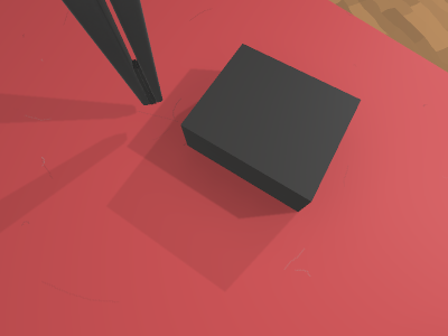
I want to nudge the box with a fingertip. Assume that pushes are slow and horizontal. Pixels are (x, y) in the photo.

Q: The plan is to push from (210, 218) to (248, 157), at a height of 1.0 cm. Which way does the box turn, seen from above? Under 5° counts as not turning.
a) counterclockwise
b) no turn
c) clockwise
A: b
